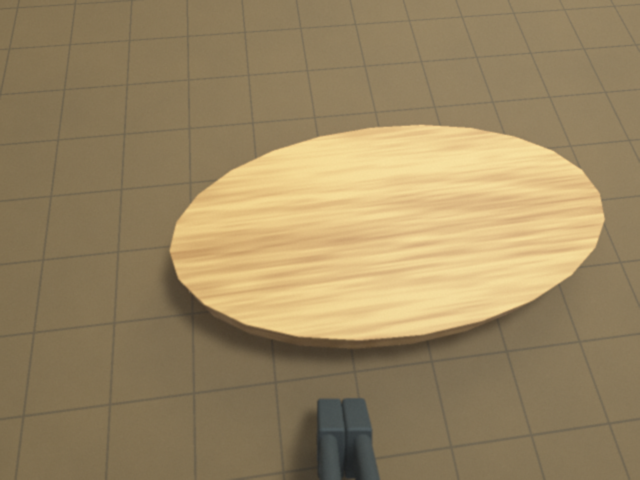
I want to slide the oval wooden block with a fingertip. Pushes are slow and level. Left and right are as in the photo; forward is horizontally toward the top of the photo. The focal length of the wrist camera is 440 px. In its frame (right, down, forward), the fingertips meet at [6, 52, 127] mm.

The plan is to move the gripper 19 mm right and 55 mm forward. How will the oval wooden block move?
It slides along with almost no turn.

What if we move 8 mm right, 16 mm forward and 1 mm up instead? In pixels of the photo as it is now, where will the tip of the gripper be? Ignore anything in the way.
[368, 362]

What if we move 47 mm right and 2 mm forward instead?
[499, 411]
